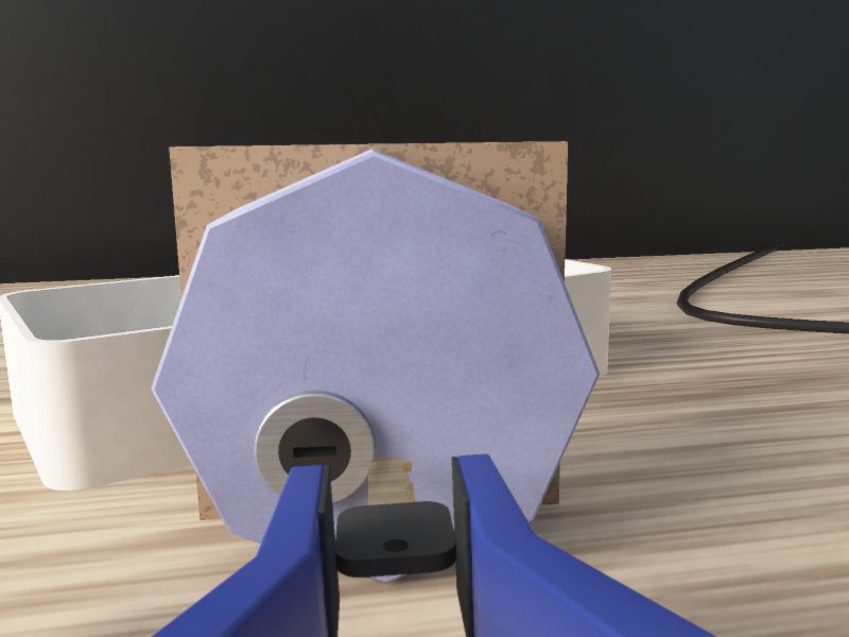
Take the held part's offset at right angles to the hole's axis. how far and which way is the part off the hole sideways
14.7 mm right
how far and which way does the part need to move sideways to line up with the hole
14.7 mm left
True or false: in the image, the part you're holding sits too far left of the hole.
False
